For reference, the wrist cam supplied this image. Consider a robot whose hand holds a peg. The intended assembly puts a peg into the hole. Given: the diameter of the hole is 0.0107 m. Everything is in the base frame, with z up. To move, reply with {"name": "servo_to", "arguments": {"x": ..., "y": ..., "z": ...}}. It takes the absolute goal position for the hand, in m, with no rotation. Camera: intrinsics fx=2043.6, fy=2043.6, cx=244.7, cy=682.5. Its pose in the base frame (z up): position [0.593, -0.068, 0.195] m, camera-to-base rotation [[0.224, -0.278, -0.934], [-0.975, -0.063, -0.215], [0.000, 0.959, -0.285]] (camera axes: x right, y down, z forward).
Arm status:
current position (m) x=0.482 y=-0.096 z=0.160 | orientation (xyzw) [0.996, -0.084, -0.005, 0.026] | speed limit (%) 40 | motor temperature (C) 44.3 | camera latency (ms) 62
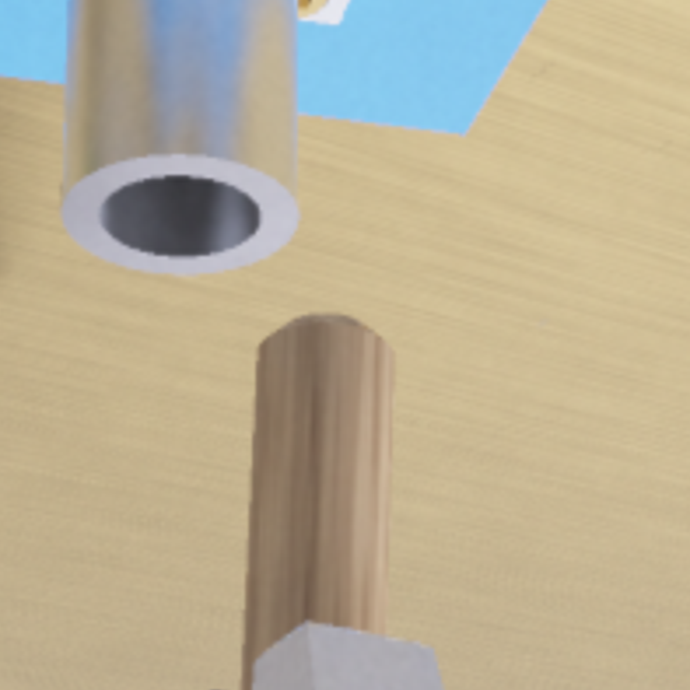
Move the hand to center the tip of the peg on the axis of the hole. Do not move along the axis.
{"name": "servo_to", "arguments": {"x": 0.476, "y": -0.088, "z": 0.160}}
